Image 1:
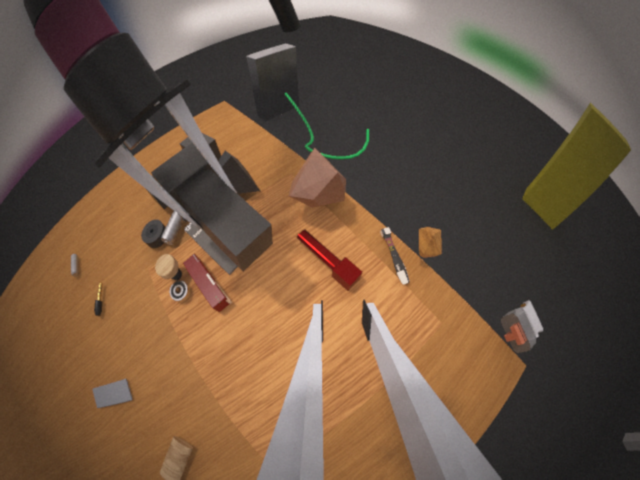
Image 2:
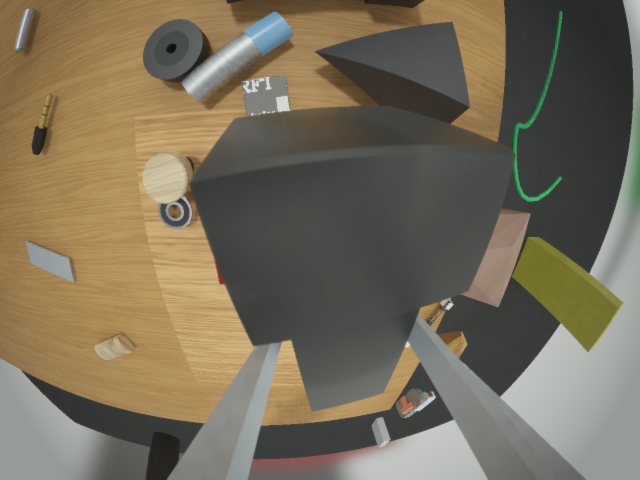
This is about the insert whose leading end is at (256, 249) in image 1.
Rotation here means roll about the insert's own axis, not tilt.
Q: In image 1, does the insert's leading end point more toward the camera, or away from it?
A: Toward

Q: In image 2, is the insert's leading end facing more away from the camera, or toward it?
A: Away

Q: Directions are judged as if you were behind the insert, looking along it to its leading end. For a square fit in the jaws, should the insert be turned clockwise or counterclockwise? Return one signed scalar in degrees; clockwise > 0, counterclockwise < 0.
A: 13

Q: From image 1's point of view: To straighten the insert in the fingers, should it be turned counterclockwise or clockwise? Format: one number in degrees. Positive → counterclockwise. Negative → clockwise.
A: 13
